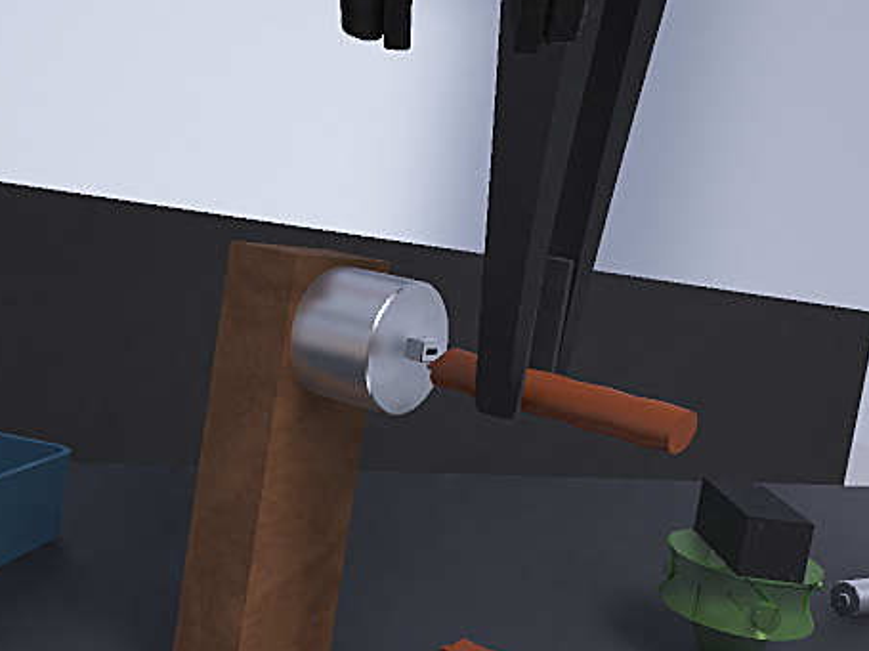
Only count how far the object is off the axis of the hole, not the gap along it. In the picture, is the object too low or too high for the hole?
It's too low in the picture.
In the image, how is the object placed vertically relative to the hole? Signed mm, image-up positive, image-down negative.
-3 mm
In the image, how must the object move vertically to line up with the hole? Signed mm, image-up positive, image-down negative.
+3 mm
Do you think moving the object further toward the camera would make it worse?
Yes
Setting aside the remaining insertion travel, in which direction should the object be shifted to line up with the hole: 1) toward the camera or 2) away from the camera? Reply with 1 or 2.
2
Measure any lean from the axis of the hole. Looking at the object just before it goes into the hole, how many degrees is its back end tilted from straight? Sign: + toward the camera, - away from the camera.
+8°
